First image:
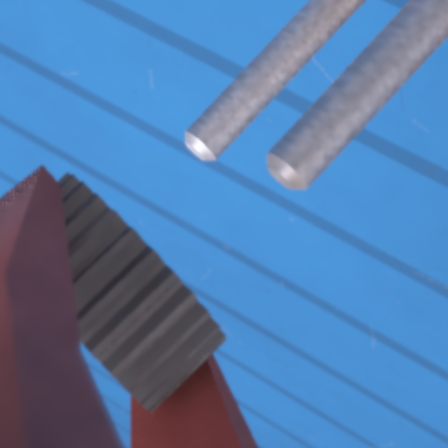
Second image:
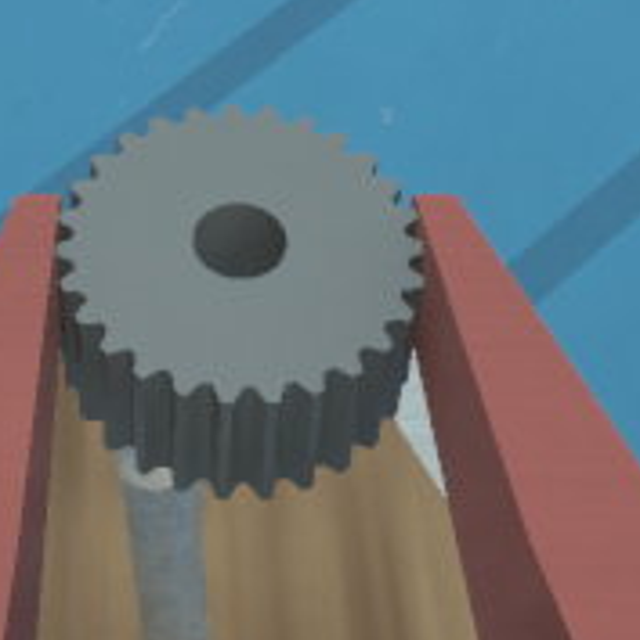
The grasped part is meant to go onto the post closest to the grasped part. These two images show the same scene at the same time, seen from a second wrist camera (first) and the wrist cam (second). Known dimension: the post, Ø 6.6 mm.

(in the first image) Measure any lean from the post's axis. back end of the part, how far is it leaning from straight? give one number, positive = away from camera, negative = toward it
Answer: -2°

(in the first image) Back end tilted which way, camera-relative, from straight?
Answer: Toward the camera.

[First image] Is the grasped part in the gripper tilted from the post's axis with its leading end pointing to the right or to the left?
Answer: right

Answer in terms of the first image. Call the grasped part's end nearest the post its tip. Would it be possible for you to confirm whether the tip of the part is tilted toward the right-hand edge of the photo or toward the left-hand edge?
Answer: It is tilted toward the right-hand edge.

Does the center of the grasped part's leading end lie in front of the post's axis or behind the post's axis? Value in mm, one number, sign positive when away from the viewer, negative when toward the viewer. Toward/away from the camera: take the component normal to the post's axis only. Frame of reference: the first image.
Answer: -5.7
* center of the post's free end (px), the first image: (280, 178)
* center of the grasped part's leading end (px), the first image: (144, 255)
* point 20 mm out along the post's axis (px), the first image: (169, 296)
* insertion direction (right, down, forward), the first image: [0.69, -0.72, 0.06]
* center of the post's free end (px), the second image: (154, 446)
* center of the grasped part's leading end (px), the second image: (234, 338)
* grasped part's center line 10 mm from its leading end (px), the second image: (238, 256)
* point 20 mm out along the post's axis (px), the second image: (137, 299)
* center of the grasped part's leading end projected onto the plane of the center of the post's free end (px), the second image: (242, 474)
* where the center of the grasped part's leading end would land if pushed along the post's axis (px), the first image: (252, 140)

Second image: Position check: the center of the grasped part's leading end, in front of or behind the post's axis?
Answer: in front

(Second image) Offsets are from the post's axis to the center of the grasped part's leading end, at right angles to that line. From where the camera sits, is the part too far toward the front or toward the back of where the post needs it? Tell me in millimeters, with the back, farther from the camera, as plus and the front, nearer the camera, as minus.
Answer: -3.3 mm

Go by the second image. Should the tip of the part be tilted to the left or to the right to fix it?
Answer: The tip should be tilted to the right.

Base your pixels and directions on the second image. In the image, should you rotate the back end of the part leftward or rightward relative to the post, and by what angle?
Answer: Leftward, 4°
